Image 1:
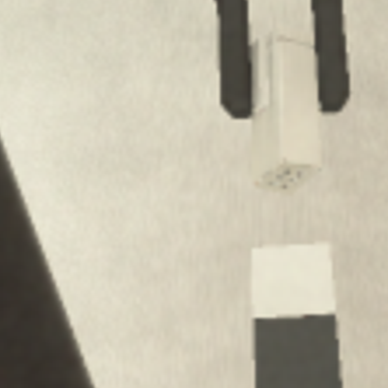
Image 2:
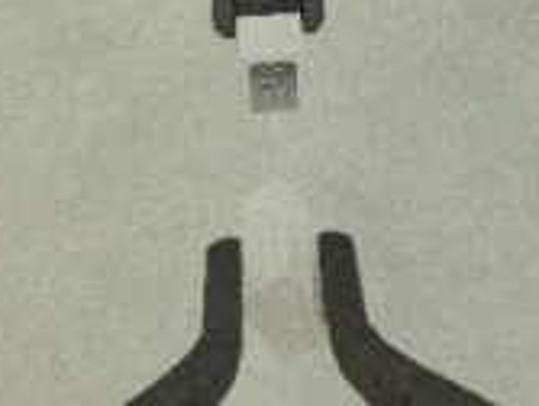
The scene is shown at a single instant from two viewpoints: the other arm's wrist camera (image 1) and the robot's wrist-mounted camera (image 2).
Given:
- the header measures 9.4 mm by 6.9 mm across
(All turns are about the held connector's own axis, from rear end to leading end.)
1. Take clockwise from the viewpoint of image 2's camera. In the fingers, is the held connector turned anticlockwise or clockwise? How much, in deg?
Anticlockwise, 30.8 deg
